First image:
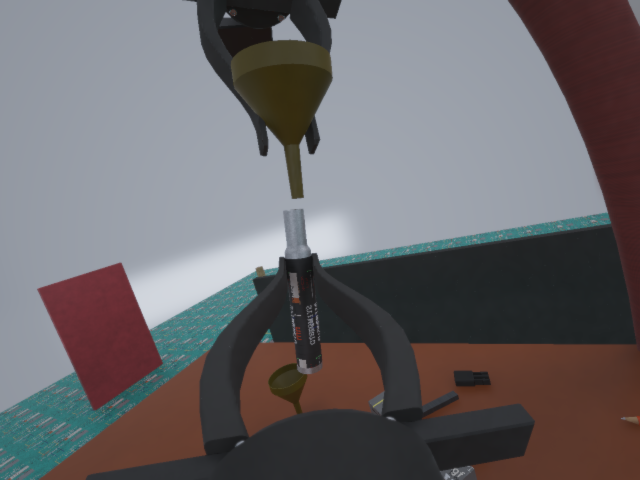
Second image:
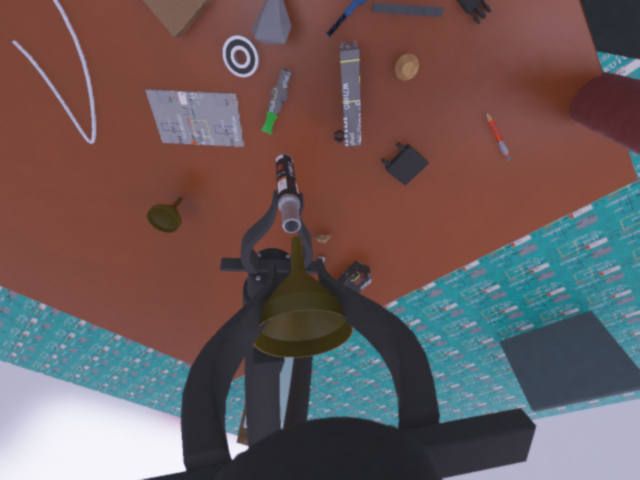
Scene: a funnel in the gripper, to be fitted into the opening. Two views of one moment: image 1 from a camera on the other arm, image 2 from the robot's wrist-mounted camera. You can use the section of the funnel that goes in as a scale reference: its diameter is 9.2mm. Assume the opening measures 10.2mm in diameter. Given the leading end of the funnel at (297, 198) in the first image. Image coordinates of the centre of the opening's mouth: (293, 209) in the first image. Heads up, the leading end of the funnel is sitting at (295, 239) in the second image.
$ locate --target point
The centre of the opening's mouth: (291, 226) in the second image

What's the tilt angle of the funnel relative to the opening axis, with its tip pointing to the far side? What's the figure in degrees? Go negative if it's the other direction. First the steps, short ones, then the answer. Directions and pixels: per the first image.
Tip at (297, 198)
50 mm back along its center line: (287, 109)
If it were straight, that would be at (288, 111)
The difference has a component of 2.6 px to the near side
At about 0.62 px/mm, that's 2.6 / 0.62 = 4.2 mm
Its rear end leans asin(4.2 / 50) = 5° that way, so its tip points to the far side
Answer: 5

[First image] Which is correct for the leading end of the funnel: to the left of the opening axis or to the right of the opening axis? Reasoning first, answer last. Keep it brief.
Tip at (297, 198), opening at (293, 209)
Gap along the axis ≈ 6.2 mm
Pushed straight in, it lands at (298, 208)
Its miss has a component of 5.8 px right
Scale that way ≈ 1.64 px/mm
Offset = 5.8 / 1.64 = 3.5 mm
Answer: right

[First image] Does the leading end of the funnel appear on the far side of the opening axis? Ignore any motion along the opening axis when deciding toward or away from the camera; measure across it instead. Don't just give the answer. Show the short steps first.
The first image: tip at (297, 198), opening at (293, 209)
The second image: tip at (295, 239), opening at (291, 226)
Let g be the gap along the axis, d the offset away from the first image's camera, and s the offset to the right in the first image
s ≈ 3.5 mm
In the first image it looks 6.2 mm out along the axis: 1.0 g - 0.01 d = 6.2
In the second image it looks 9.9 mm out along the axis: 0.62 g - 0.76 d + 0.19 s = 9.9
Solving: g = 6.1 mm, d = -7.2 mm
Answer: no

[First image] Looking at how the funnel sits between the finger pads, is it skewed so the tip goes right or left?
right
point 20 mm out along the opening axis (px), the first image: (289, 176)
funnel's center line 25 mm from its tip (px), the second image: (298, 267)
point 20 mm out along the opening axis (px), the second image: (294, 245)
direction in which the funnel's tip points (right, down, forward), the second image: [-0.11, -0.71, 0.69]
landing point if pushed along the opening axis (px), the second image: (295, 234)

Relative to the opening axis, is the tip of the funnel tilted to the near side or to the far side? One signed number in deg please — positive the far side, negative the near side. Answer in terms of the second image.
-4

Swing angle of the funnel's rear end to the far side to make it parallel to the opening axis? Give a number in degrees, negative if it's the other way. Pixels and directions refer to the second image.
-4
